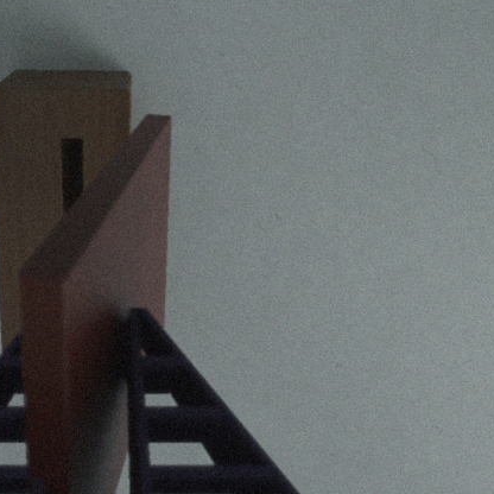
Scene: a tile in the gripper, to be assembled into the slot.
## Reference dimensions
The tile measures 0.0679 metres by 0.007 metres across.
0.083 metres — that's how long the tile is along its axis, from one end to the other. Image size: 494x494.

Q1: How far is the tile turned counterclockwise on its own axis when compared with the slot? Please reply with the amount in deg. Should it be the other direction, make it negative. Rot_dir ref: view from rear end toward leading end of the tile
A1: 0
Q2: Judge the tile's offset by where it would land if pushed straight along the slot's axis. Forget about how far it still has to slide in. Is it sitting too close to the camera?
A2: Yes
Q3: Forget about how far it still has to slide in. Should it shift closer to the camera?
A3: No
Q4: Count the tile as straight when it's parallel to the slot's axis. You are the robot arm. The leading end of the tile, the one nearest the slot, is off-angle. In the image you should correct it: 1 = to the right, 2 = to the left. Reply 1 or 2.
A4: 2
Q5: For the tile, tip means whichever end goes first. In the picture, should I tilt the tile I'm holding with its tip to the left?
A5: Yes
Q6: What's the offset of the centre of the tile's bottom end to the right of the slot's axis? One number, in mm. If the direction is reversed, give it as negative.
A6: 27
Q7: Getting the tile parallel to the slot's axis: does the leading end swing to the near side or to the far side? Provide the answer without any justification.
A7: Far side
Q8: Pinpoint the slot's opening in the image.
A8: (72, 227)
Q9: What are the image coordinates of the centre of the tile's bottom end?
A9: (156, 224)
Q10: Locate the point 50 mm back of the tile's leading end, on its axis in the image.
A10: (108, 333)
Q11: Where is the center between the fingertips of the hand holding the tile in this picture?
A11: (92, 321)
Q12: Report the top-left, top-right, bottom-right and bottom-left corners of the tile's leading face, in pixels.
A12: (147, 113), (171, 115), (164, 325), (142, 320)
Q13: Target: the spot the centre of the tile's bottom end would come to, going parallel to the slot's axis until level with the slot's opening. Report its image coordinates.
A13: (153, 184)
